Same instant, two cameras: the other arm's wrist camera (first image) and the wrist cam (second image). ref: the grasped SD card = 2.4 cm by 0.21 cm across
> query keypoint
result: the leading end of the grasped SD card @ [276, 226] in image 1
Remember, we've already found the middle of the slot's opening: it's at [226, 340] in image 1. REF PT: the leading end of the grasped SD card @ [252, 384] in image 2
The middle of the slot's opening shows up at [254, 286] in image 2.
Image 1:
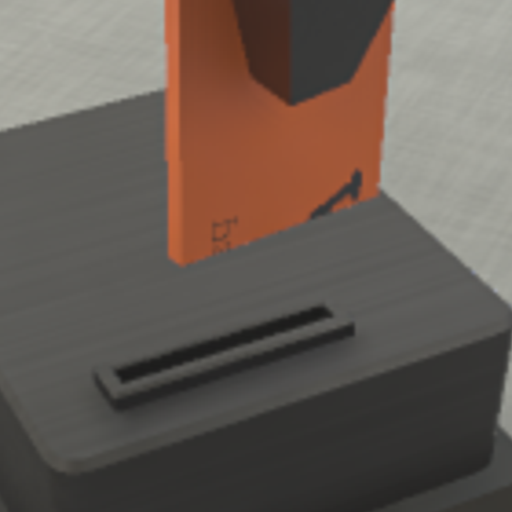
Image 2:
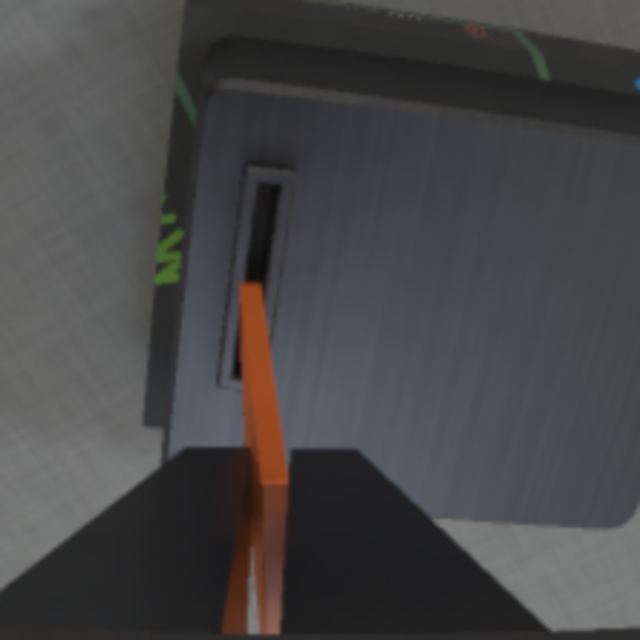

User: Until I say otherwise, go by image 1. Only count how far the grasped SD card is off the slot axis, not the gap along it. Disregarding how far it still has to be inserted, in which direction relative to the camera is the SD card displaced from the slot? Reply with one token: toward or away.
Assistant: away

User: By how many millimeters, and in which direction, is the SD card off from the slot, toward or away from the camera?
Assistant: 3 mm away from the camera

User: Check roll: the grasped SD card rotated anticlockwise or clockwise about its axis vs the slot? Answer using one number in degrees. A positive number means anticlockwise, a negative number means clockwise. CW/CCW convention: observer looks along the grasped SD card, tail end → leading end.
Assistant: 8

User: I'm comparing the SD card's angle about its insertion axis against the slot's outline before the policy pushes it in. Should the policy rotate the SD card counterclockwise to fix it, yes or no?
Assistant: No.

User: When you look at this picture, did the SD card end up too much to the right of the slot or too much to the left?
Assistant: right

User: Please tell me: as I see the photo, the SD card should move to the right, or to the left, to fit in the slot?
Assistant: To the left

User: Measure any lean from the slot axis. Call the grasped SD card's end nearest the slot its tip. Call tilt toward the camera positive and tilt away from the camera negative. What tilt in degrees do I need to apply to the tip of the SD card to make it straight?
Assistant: -4°

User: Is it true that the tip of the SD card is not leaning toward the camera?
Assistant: No
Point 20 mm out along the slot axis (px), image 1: [227, 170]
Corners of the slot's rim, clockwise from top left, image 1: [113, 368], [323, 302], [335, 314], [123, 382]
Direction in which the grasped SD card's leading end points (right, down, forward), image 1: [0.02, 0.78, 0.63]
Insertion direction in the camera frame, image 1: [0.03, 0.73, 0.68]
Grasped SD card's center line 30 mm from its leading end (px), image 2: [274, 580]
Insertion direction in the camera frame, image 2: [-0.06, -0.46, 0.89]
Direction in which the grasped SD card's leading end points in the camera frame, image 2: [-0.11, -0.50, 0.86]
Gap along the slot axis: 12 mm
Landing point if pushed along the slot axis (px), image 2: [251, 330]
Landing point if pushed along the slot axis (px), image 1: [273, 324]
